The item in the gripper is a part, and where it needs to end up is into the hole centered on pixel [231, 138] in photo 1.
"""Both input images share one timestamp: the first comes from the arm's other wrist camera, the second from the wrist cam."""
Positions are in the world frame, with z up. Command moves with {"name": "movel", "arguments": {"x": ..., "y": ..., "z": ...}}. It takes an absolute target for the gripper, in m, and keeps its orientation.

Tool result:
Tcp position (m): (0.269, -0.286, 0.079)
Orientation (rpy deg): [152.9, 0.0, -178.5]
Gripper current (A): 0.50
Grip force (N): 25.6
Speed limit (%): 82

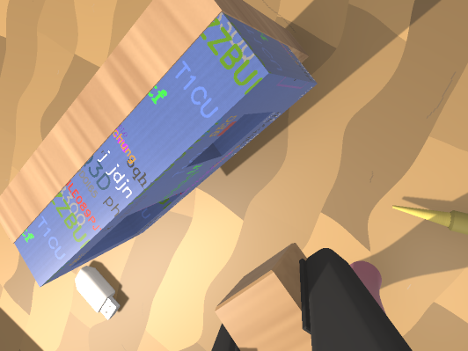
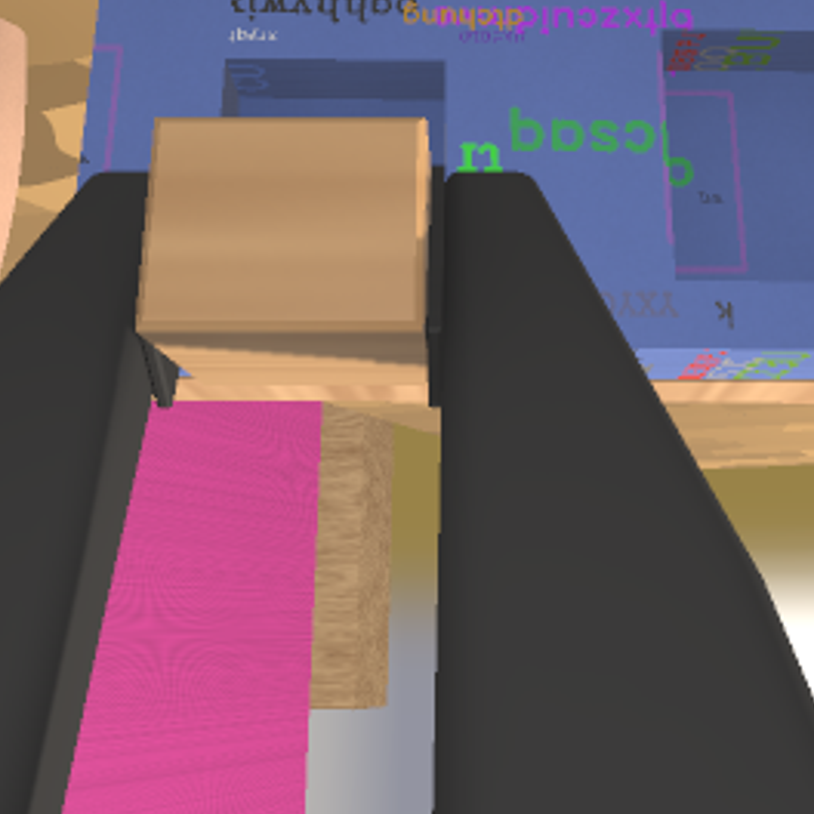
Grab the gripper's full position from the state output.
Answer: (0.269, -0.286, 0.079)
